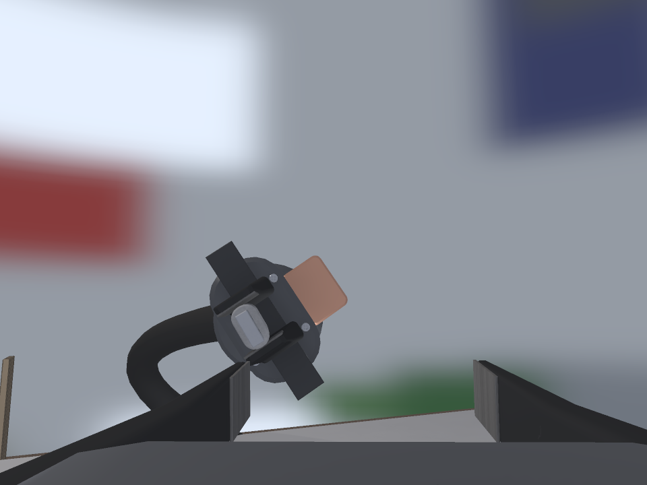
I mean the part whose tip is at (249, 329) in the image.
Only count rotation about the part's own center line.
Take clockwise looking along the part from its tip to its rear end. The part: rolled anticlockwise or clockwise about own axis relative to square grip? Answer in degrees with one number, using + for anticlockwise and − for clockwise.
-3
